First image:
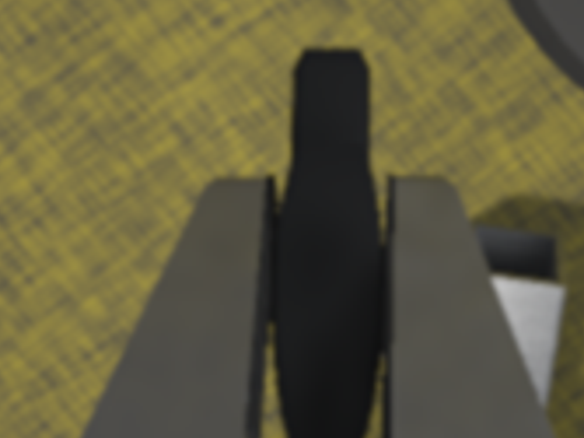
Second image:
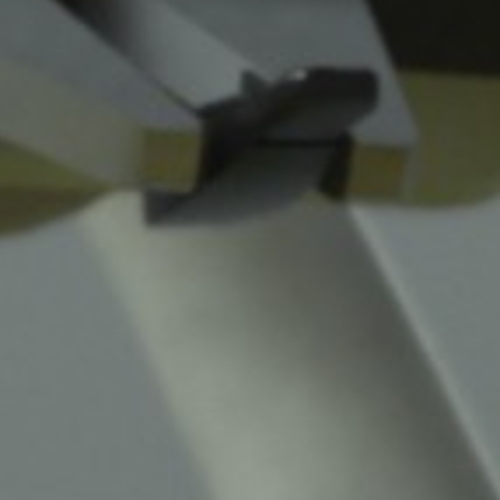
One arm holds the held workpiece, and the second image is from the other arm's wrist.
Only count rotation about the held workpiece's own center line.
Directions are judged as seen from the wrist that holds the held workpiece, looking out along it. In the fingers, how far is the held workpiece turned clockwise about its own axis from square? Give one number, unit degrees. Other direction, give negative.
4

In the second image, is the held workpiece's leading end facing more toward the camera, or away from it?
Toward

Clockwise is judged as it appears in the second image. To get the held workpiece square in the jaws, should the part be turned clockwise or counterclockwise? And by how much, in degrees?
4° clockwise

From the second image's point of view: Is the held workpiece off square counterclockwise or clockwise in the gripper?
Counterclockwise
